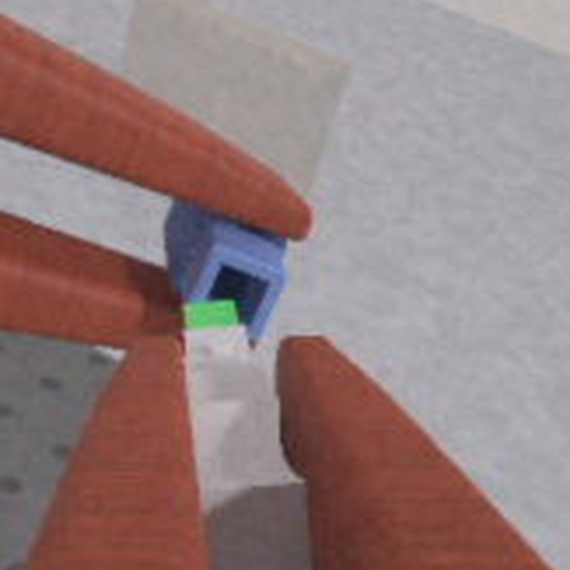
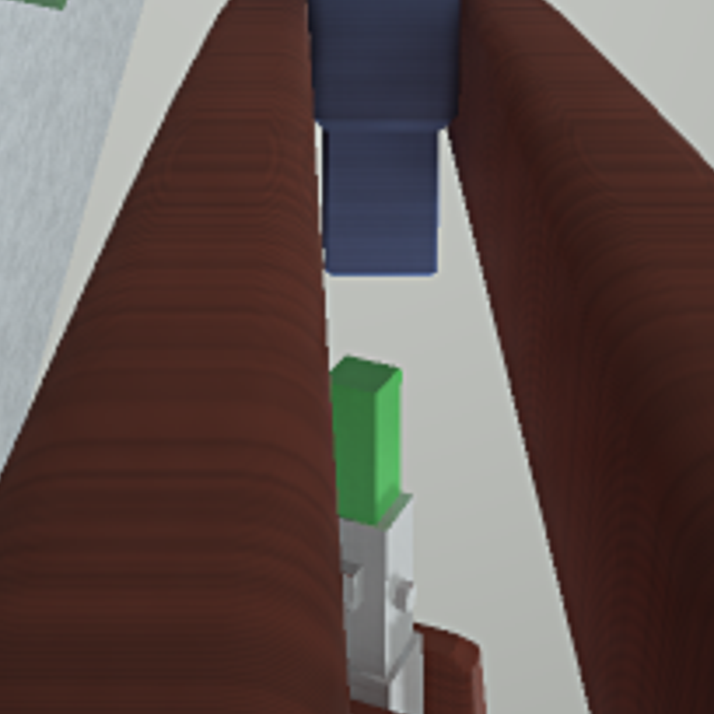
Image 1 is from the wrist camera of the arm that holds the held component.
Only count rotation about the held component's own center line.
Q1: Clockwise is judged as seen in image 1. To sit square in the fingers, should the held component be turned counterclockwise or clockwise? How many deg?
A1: clockwise, 5°
